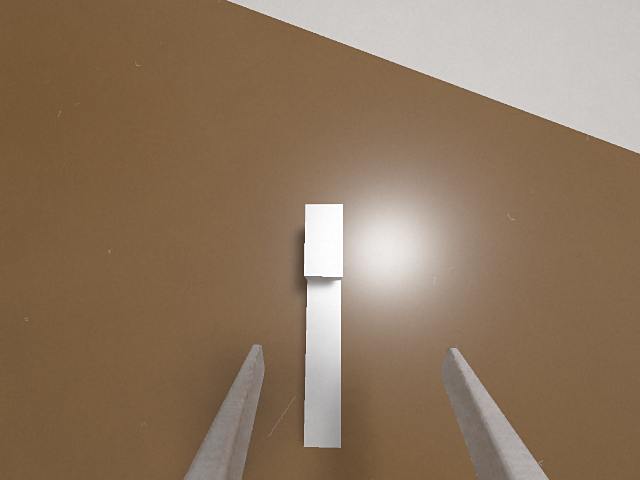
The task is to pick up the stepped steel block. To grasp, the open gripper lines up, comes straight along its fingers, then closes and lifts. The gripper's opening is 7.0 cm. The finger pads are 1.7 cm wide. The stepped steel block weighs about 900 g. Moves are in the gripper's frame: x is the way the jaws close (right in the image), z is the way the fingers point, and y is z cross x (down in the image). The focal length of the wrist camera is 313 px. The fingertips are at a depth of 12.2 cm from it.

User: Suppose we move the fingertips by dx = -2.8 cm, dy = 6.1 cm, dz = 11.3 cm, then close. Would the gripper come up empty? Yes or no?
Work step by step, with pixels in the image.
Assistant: Open fingertips: [262, 297] and [349, 298]
Their height above the table: 0.5 cm
Way in: clear.
The fingers overlap it by 2.1 cm from their tips.
Width at the pads: 2.5 cm
Once gripped, the pads press on it head-on.
Weight: about 900 g
Center of mass: [323, 293]
The pads can hold that.
Answer: No
